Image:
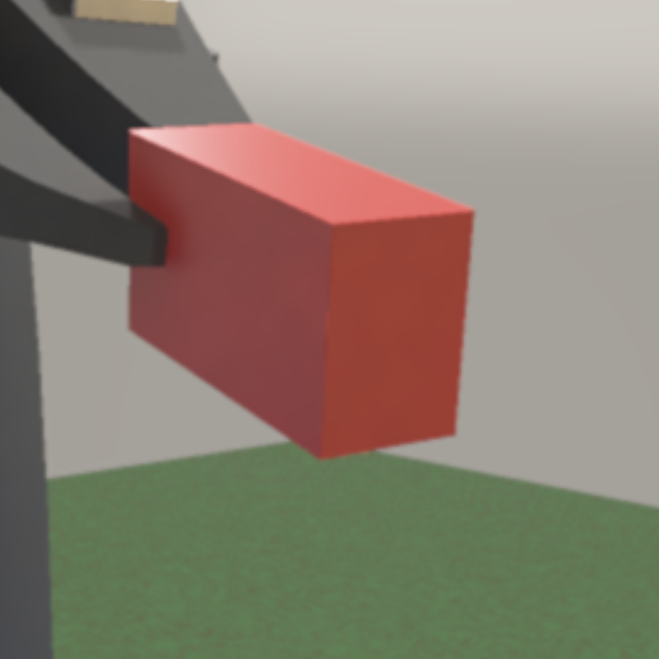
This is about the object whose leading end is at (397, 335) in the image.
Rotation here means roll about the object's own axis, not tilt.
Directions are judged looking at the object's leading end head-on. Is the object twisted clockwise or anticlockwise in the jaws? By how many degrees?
Anticlockwise, 5°
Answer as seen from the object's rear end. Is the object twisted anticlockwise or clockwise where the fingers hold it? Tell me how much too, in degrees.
Clockwise, 5°
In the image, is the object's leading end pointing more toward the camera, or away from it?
Toward
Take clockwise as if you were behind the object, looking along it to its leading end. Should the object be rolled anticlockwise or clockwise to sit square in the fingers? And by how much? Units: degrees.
Anticlockwise, 5°
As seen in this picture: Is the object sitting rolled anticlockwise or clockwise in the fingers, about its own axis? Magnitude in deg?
Anticlockwise, 5°
